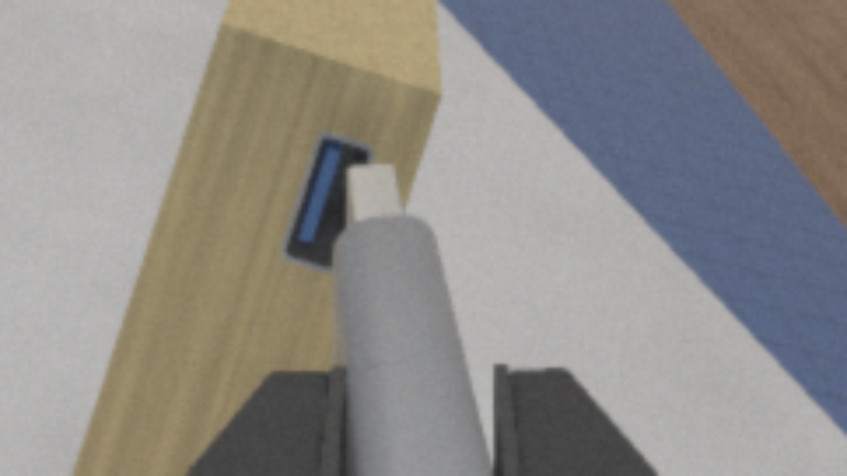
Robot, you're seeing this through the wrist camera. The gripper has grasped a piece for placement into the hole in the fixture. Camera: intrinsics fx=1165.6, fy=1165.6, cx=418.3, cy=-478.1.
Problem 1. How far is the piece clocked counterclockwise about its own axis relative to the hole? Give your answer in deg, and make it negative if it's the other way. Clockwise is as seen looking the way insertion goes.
+19
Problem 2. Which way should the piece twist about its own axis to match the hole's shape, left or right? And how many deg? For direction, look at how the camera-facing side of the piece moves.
Right, 19°
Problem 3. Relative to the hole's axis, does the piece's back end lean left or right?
Right
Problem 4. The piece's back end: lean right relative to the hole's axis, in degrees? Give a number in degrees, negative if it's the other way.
+8
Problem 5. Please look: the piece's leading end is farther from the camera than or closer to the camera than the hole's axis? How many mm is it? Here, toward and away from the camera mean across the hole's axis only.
Closer, 2 mm
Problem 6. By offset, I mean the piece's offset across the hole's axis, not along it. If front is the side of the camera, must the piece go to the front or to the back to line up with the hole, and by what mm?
To the back, 2 mm.
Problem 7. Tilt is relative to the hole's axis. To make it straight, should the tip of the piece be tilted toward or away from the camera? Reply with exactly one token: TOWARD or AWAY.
AWAY
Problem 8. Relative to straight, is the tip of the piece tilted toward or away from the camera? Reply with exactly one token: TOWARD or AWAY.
TOWARD
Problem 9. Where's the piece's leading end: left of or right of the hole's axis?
Right
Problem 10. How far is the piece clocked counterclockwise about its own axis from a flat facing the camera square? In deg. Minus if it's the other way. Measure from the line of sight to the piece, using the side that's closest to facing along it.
-9
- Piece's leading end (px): (370, 225)
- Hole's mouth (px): (327, 202)
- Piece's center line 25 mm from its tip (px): (404, 434)
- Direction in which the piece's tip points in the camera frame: [-0.14, -0.03, 0.99]
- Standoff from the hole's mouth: 7 mm
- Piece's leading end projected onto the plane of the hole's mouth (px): (372, 186)
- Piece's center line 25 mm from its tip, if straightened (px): (361, 422)
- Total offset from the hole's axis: 5 mm
